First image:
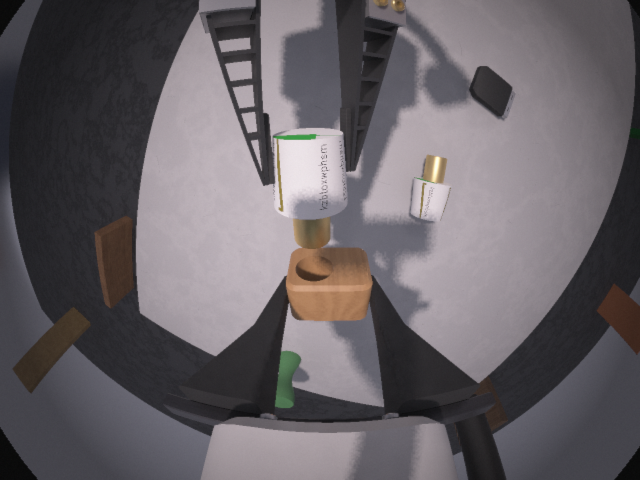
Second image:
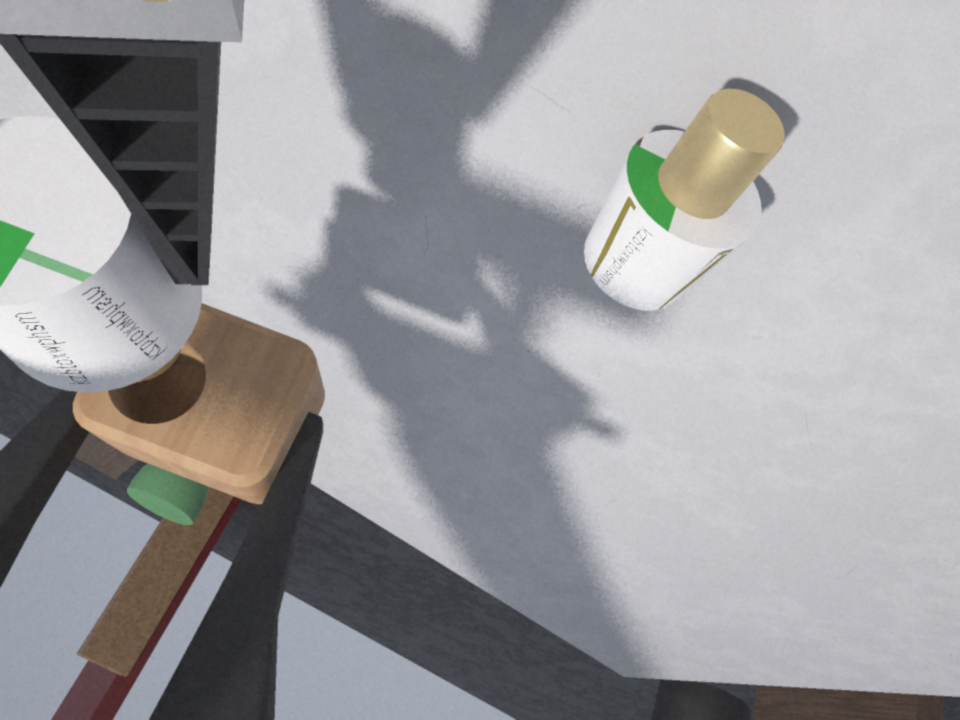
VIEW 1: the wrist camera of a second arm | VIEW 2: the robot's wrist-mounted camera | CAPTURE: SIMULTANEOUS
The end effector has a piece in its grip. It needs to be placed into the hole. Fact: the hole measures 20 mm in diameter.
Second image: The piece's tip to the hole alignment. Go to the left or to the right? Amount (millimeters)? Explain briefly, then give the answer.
Tip at (137, 339), hole at (156, 378)
Gap along the axis ≈ 17.0 mm
Pushed straight in, it lands at (161, 367)
Its miss has a component of 3.2 px to the right
Scale that way ≈ 4.91 px/mm
Offset = 3.2 / 4.91 = 0.7 mm
Answer: left, 0.7 mm

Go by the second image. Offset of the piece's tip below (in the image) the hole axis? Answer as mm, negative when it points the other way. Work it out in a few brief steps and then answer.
Tip at (137, 339), hole at (156, 378)
Gap along the axis ≈ 17.0 mm
Pushed straight in, it lands at (161, 367)
Its miss has a component of 11.0 px toward the top of the picture
Scale that way ≈ 4.55 px/mm
Offset = 11.0 / 4.55 = 2.4 mm
Answer: -2.4

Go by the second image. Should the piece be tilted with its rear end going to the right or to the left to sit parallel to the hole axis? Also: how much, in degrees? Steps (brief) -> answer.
Tip at (137, 339)
50 mm back along its center line: (21, 209)
If it were straight, that would be at (22, 209)
The difference has a component of 0.4 px to the left
At about 8.09 px/mm, that's 0.4 / 8.09 = 0.0 mm
Its rear end leans asin(0.0 / 50) = 0° that way
Answer: 0 degrees

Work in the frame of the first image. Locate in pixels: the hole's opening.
(314, 267)

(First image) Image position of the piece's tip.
(312, 238)

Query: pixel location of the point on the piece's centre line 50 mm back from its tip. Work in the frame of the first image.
(307, 134)

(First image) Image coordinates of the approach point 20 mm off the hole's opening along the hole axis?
(312, 236)

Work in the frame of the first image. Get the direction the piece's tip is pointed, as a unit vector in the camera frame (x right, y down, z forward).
[0.01, 0.83, 0.56]

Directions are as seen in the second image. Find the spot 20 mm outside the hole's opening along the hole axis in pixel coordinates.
(127, 346)

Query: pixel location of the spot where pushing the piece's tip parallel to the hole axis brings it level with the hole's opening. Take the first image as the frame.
(314, 264)
